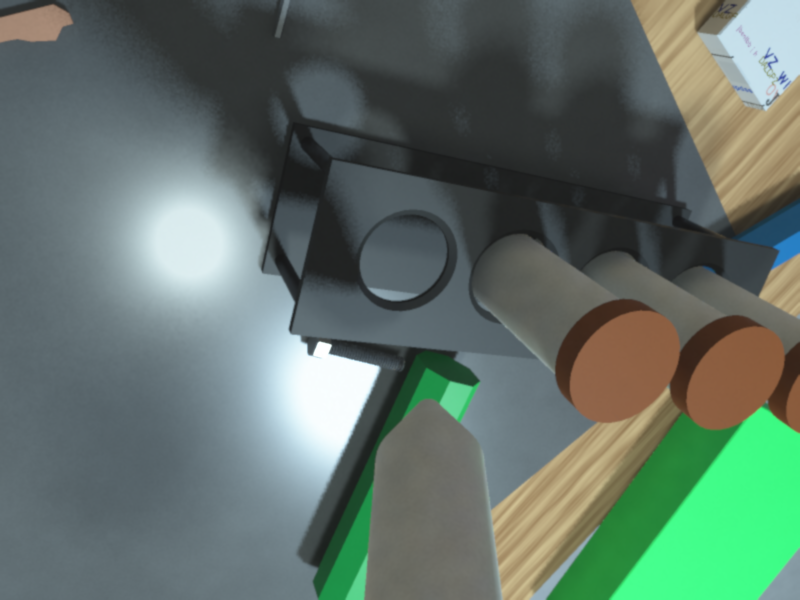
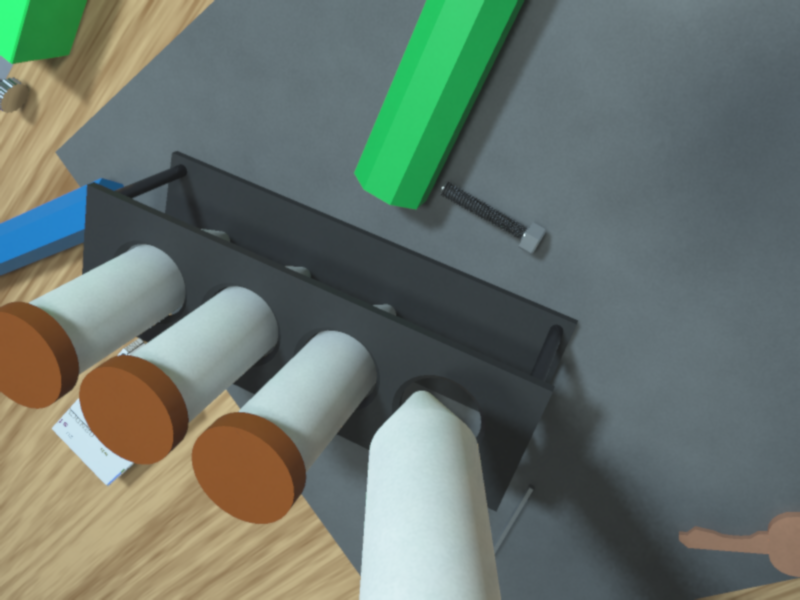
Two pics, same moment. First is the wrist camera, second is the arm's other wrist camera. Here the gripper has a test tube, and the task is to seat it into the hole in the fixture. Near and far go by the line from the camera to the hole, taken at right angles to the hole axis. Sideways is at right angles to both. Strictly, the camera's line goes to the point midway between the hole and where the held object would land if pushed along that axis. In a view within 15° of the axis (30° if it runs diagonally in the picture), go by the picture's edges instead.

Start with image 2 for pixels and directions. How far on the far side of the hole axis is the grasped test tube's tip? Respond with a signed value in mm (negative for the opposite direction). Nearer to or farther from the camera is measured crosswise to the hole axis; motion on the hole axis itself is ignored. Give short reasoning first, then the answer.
Image 2: tip at [421, 401], hole at [437, 418]
Image 1: tip at [428, 409], hole at [407, 261]
Let g be the gap along the axis, d the offset away from image 2's camera, and s the offset to the right in image 2
s ≈ -6.4 mm
In image 2 it looks -1.7 mm out along the axis: 0.61 g + 0.79 d + 0.02 s = -1.7
In image 1 it looks 32.6 mm out along the axis: 0.49 g - 0.38 d - 0.79 s = 32.6
Solving: g = 34.2 mm, d = -28.4 mm
Answer: -28.4
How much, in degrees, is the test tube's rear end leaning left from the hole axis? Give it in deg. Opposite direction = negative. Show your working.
Tip at [421, 401]
50 mm back along its center line: [427, 534]
If it were straight, that would be at [343, 523]
The difference has a component of 77.0 px right
At about 4.86 px/mm, that's 77.0 / 4.86 = 15.8 mm
Its rear end leans asin(15.8 / 50) = 18° that way, so its tip points left
Answer: -18
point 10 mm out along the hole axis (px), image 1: [419, 274]
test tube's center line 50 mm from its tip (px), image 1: [431, 543]
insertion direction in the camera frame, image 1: [-0.33, -0.40, 0.85]
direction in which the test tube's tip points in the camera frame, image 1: [0.02, -0.42, 0.91]
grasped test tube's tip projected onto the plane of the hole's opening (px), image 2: [458, 343]
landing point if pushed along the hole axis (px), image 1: [388, 350]
